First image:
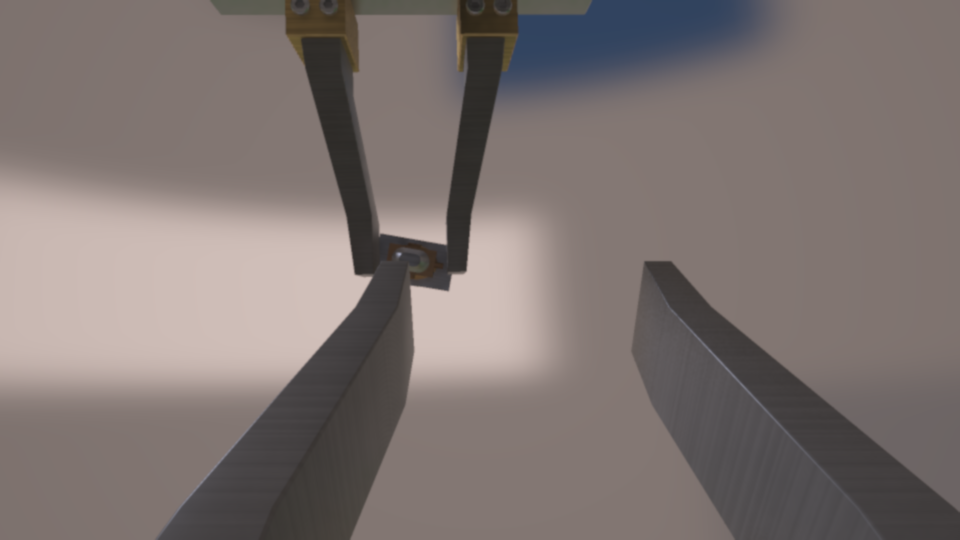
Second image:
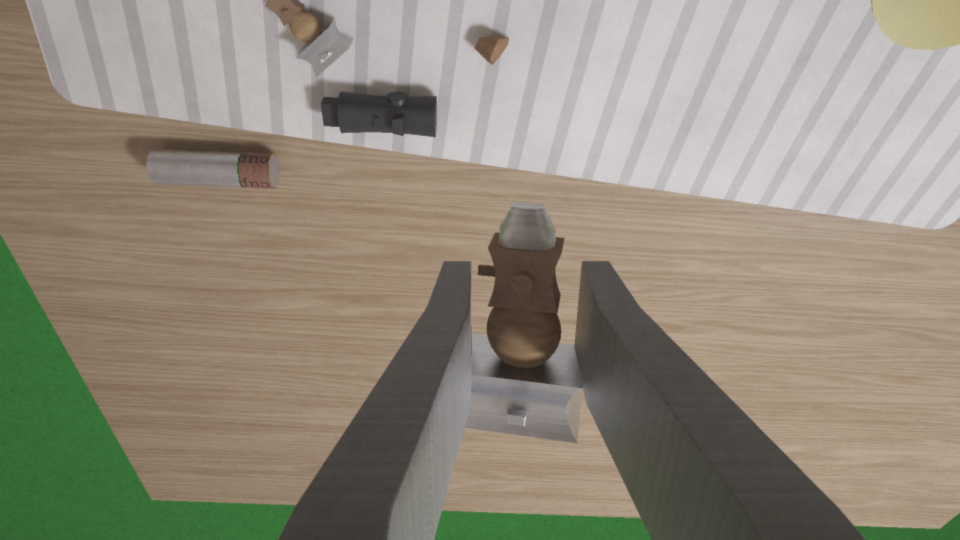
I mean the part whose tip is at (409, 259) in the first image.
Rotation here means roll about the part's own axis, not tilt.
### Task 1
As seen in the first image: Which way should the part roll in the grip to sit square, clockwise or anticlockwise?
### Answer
anticlockwise
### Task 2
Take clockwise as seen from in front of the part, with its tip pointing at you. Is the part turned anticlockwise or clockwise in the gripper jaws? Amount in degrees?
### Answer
clockwise, 11.5°
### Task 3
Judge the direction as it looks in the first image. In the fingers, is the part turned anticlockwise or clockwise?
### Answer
clockwise
